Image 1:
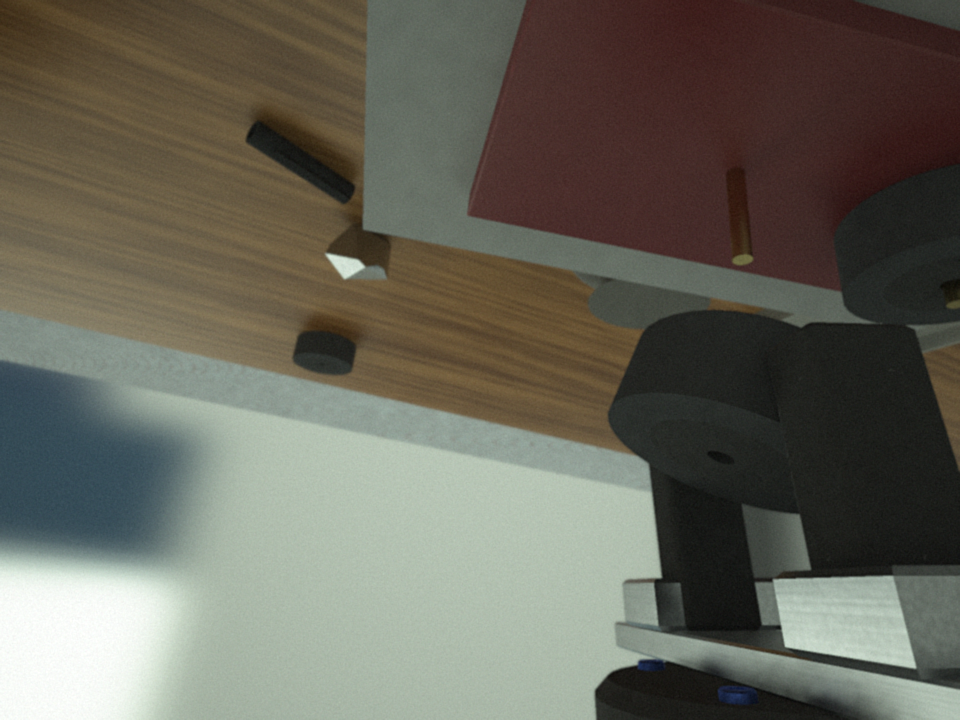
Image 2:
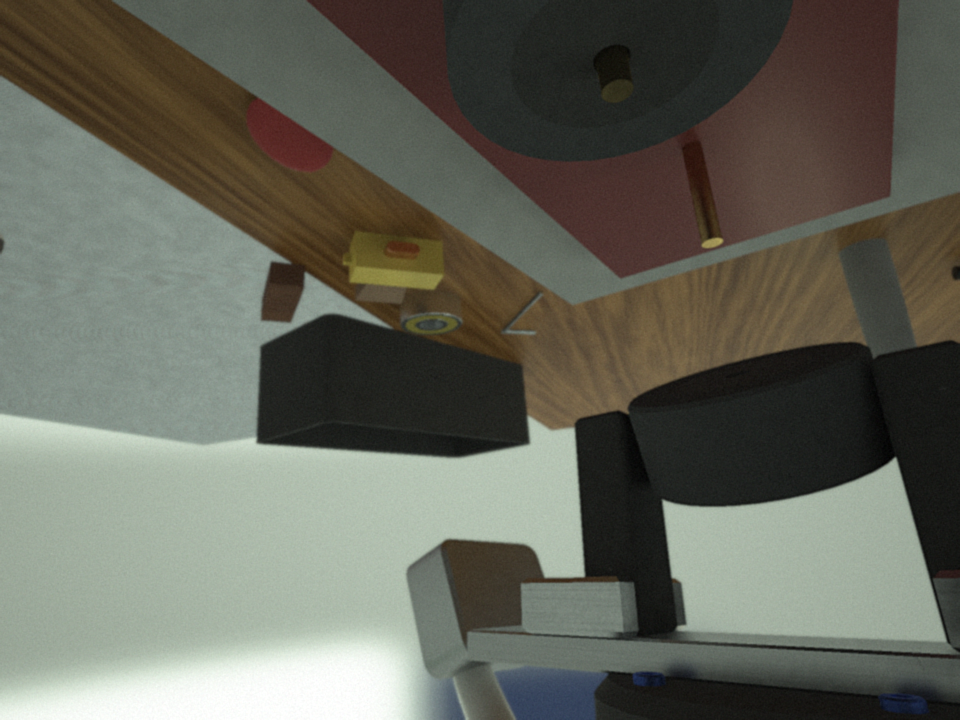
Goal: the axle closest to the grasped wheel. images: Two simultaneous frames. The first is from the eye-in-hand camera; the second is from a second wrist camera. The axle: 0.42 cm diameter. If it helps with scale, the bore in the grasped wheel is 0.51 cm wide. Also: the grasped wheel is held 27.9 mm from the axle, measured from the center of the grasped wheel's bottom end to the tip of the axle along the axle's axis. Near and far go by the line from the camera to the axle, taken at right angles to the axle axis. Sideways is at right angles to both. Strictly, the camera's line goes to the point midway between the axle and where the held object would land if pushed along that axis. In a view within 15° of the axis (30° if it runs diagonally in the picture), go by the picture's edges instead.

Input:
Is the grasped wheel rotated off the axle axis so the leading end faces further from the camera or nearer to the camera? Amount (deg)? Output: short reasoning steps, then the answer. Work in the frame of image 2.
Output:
If it were straight, the grasped wheel would be seen about 78° from end-on
It's seen about 98° from end-on
Its back end leans 98 - 78 = 20° further from the camera, so its leading end points nearer to the camera
Answer: Nearer, 20°
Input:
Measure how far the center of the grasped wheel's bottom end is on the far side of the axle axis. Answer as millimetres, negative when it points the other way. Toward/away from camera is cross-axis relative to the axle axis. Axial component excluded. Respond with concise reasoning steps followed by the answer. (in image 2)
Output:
Image 2: leading end at x=737, y=374, axle at x=712, y=243
Image 1: leading end at x=747, y=376, axle at x=742, y=259
Let g be the gap along the axis, d the offset away from image 2's camera, and s the offset to the right in image 2
s ≈ -0.6 mm
In image 2 it looks 26.1 mm out along the axis: 0.91 g + 0.41 d = 26.1
In image 1 it looks 23.0 mm out along the axis: 0.86 g - 0.36 d + 0.37 s = 23.0
Solving: g = 27.8 mm, d = 1.9 mm
Answer: 1.9
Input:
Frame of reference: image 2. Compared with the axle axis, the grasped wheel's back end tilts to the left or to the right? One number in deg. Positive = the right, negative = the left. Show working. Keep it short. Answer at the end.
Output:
Leading end at x=737, y=374
10 mm back along its center line: x=752, y=422
If it were straight, that would be at x=748, y=424
The difference has a component of 5.0 px to the right
At about 5.63 px/mm, that's 5.0 / 5.63 = 0.9 mm
Its back end leans asin(0.9 / 10) = 5° that way, so its leading end points to the left
Answer: 5
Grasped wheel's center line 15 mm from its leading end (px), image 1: x=726, y=442
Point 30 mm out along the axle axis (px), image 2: x=742, y=382
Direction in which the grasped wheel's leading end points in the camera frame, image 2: [-0.30, -0.95, 0.02]
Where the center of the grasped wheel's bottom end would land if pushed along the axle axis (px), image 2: x=710, y=247
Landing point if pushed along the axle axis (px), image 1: x=738, y=256
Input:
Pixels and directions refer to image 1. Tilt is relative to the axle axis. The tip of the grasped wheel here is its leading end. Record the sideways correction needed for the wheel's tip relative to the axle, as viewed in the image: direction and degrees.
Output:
Left, 18°
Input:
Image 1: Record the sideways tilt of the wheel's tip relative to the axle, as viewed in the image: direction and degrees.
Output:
Right, 18°
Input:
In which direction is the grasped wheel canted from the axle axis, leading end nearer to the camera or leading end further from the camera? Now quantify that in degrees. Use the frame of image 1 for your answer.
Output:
Further, 11°
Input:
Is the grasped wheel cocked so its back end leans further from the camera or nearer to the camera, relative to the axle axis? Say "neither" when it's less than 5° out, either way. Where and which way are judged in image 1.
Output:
Nearer
